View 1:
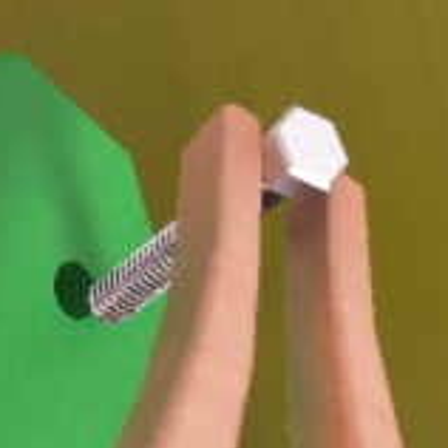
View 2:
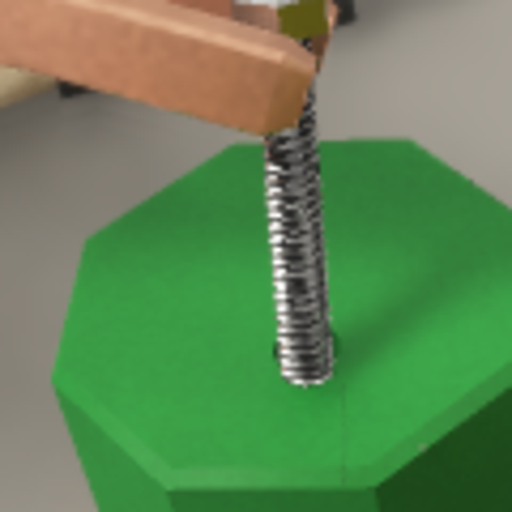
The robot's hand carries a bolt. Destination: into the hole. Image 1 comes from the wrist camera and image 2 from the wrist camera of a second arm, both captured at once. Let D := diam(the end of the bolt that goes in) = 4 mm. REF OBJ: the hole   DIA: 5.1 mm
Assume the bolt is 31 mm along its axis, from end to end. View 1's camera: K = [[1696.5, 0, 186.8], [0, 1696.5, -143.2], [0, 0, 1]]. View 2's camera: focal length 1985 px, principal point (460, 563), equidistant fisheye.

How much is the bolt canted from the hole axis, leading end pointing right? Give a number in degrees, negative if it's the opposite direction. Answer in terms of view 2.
-6.3
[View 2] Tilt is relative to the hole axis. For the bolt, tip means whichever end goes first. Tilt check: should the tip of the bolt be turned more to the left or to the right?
right
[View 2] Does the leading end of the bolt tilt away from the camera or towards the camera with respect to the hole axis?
Towards
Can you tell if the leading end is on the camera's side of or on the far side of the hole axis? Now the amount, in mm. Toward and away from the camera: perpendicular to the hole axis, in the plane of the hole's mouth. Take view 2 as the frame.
3.3 mm to the camera's side
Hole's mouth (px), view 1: (75, 290)
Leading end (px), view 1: (106, 304)
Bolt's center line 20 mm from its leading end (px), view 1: (235, 205)
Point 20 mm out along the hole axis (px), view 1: (254, 236)
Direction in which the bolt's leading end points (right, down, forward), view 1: [-0.54, 0.56, 0.63]
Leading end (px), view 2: (308, 374)
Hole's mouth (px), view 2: (306, 348)
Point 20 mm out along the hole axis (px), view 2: (265, 151)
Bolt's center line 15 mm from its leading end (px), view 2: (293, 192)
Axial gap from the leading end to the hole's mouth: 0.7 mm
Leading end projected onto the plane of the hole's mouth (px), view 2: (309, 380)
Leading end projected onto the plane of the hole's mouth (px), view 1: (101, 306)
